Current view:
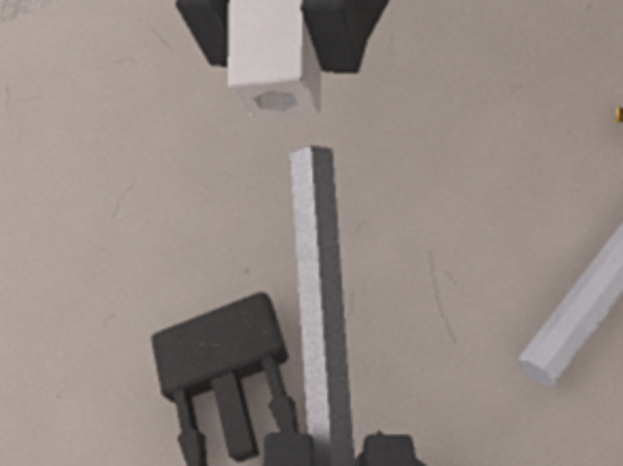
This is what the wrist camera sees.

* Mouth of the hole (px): (276, 101)
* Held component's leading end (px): (312, 154)
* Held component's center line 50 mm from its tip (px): (332, 446)
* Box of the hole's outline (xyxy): [253, 90, 298, 111]
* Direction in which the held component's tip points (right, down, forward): [-0.06, -0.99, 0.09]
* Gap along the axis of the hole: 12.0 mm
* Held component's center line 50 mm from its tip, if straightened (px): (308, 446)
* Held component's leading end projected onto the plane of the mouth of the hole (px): (313, 85)
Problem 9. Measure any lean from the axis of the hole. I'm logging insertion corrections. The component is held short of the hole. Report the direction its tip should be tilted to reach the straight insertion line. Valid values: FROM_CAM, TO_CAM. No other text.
TO_CAM
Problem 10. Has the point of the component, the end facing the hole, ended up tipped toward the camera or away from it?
Away from it
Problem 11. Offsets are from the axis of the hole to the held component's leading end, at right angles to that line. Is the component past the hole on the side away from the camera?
No
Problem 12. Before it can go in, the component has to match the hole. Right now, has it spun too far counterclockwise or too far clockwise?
clockwise
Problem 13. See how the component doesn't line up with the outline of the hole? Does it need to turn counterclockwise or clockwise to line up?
counterclockwise
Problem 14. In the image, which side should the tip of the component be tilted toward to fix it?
Right
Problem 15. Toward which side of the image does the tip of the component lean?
Left
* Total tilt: 5 deg
